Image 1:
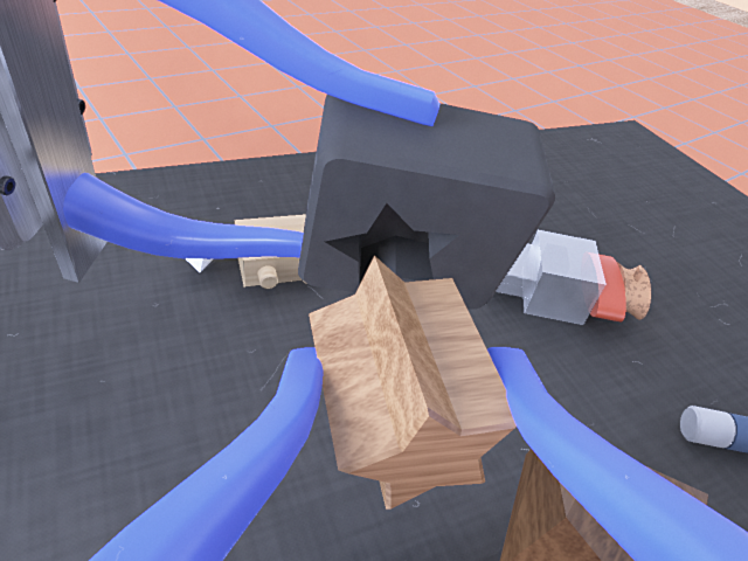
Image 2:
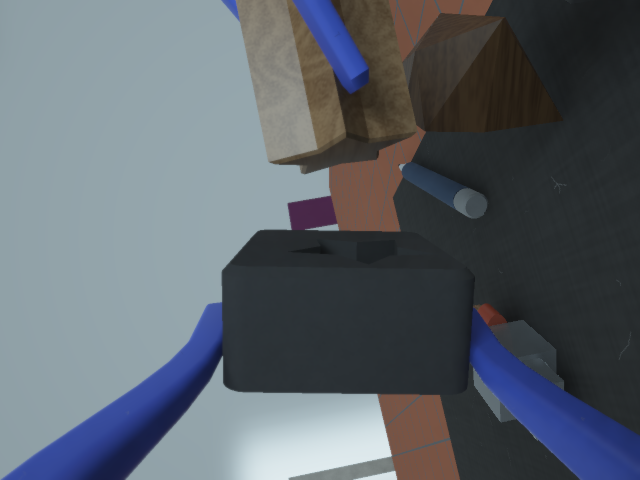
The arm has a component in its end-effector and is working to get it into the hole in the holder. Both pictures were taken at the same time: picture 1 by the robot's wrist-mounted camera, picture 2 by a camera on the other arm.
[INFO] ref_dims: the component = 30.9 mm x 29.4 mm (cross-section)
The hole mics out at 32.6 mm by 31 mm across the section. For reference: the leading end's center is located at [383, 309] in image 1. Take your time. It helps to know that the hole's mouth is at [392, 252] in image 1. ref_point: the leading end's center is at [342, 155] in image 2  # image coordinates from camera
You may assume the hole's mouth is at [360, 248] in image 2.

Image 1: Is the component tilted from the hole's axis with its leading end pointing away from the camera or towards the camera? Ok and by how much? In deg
away, 10°
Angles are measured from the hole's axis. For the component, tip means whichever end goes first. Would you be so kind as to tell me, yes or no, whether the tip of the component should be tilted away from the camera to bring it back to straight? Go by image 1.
No
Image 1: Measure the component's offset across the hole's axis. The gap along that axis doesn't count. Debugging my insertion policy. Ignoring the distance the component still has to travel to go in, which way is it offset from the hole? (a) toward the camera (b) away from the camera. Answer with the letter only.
a
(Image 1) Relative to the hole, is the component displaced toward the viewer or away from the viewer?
Toward the viewer
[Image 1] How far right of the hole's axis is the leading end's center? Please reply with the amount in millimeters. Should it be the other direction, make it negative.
-2
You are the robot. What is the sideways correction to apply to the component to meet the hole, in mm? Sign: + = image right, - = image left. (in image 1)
+2 mm
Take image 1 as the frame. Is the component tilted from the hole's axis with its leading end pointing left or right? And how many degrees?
left, 14°
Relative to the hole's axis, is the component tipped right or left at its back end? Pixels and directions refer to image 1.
right
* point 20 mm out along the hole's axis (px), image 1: [391, 320]
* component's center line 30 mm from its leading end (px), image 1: [422, 428]
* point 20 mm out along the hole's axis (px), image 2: [363, 159]
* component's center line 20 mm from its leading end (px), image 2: [323, 65]
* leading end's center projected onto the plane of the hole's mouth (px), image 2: [340, 250]
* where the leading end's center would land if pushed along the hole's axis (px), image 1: [384, 238]
